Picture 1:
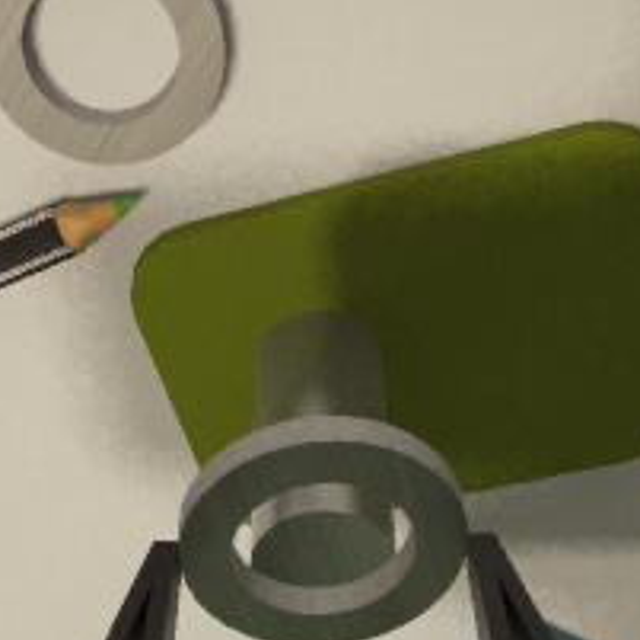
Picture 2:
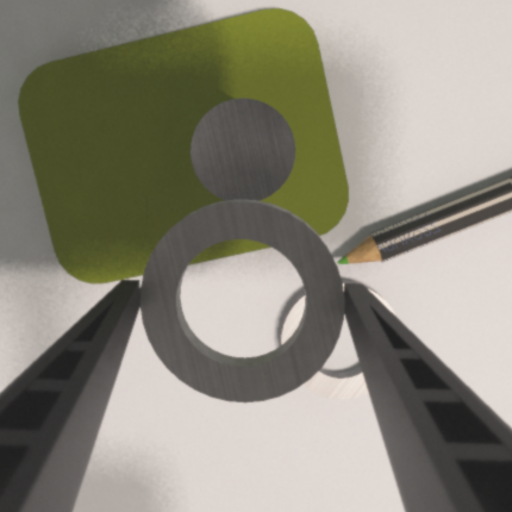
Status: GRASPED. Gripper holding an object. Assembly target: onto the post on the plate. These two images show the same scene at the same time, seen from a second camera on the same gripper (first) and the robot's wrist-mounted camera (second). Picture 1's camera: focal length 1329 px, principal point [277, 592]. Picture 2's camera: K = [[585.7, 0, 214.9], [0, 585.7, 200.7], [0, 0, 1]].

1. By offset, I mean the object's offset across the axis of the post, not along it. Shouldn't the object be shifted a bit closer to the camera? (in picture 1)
No

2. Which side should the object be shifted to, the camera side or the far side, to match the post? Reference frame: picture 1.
The far side, 25 mm.

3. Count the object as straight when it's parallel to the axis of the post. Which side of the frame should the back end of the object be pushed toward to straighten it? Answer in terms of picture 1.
Left
